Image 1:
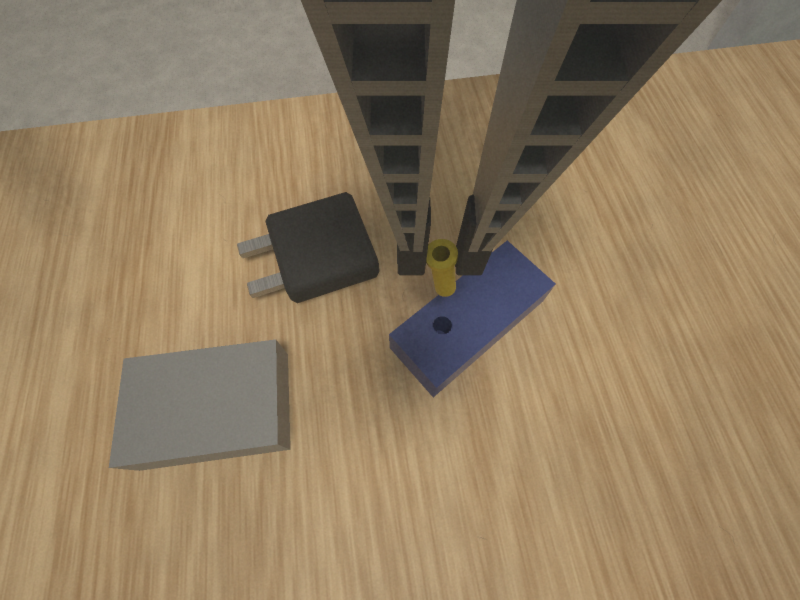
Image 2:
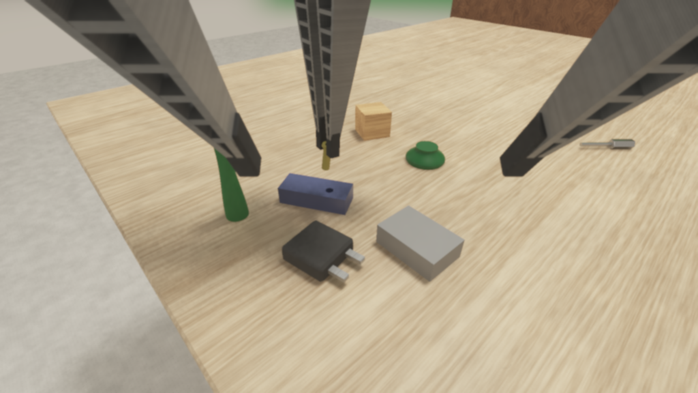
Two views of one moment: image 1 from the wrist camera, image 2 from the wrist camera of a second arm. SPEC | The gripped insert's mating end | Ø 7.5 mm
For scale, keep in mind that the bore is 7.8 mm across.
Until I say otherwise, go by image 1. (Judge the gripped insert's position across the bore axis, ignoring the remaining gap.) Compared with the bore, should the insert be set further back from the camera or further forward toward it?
Further forward
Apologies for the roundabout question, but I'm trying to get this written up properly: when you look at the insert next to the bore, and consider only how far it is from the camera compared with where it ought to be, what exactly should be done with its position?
Move it closer to the camera
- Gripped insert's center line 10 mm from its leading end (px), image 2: [326, 159]
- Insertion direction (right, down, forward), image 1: [0.00, 0.41, 0.91]
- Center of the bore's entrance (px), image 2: [329, 190]
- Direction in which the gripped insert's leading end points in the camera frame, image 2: [-0.13, 0.73, 0.67]
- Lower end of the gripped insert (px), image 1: [445, 287]
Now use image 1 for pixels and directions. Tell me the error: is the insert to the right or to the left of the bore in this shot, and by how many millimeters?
To the left, 2.2 millimeters
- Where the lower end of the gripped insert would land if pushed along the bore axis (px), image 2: [326, 192]
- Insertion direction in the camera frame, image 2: [0.00, 0.80, 0.60]
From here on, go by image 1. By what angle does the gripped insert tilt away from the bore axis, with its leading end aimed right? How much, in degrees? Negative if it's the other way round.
8
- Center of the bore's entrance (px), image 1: [442, 324]
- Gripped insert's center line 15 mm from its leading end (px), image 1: [443, 269]
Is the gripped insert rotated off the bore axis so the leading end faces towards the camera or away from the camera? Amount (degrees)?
5° away
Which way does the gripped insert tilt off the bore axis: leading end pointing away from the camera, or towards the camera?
Away
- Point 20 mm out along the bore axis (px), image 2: [328, 172]
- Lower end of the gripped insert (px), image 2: [325, 168]
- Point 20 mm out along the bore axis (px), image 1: [447, 305]
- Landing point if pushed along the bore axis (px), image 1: [439, 316]
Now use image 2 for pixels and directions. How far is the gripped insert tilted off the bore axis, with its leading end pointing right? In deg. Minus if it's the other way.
-7
